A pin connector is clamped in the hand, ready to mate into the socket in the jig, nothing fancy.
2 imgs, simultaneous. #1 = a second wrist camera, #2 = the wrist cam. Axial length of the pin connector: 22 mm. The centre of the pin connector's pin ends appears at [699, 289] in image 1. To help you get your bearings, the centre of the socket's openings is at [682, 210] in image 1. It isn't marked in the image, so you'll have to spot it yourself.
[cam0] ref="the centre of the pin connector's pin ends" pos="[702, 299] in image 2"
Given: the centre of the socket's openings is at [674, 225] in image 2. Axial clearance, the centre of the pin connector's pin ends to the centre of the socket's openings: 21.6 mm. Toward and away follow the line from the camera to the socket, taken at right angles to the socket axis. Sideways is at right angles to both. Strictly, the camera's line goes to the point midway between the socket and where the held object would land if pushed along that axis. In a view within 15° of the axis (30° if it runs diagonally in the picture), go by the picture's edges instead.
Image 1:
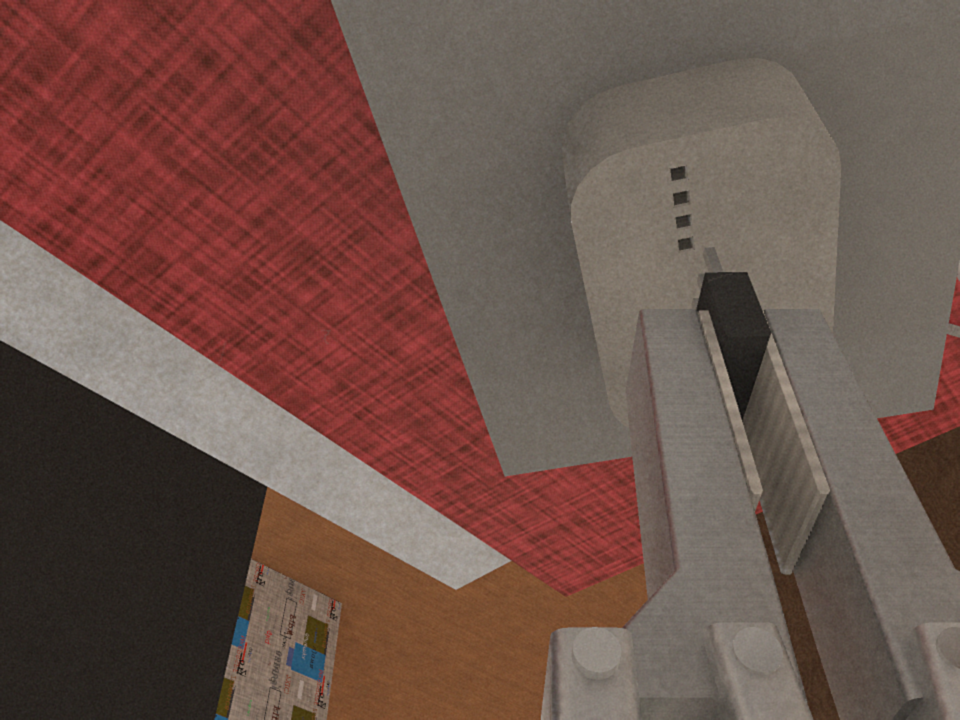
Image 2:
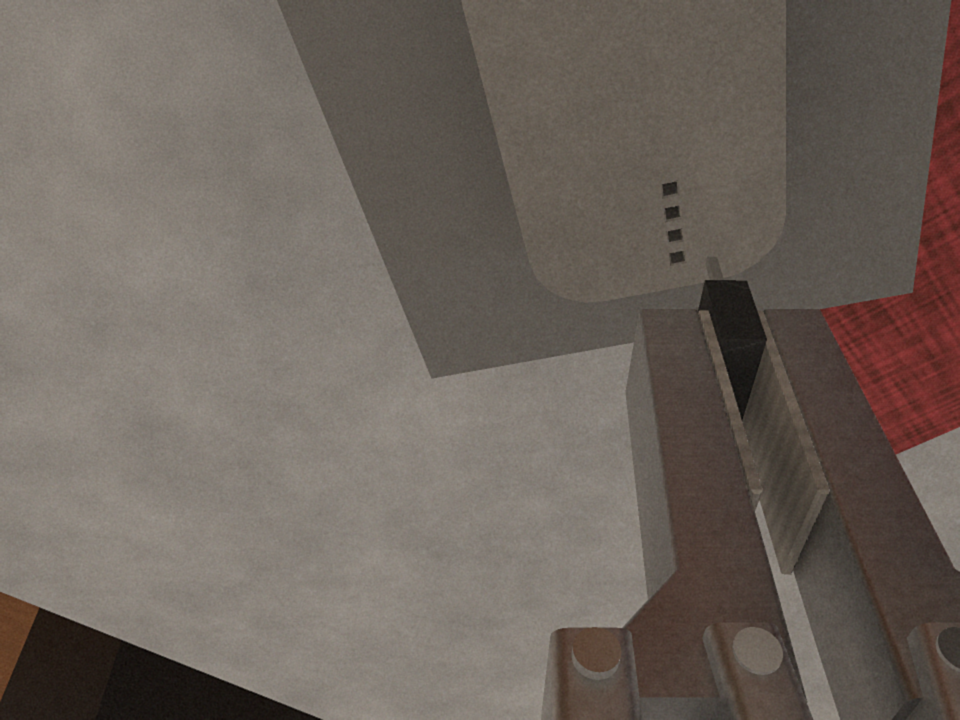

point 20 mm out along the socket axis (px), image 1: [703, 280]
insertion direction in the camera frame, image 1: [0.00, -0.69, 0.72]
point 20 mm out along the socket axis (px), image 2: [694, 295]
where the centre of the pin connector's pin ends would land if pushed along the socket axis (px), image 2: [679, 222]
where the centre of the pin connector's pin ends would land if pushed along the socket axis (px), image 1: [676, 213]

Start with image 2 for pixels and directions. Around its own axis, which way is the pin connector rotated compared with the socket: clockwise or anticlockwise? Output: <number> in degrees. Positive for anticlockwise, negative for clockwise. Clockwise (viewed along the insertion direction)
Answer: -14

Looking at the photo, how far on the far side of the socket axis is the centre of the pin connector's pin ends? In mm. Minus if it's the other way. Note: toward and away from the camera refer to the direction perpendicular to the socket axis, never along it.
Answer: -0.2

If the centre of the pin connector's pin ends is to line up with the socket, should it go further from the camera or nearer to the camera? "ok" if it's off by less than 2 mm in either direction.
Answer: ok

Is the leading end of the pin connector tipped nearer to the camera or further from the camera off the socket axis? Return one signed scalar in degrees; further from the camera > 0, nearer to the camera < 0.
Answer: 1

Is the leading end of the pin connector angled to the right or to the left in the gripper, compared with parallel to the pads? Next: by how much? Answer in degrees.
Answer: right, 1°
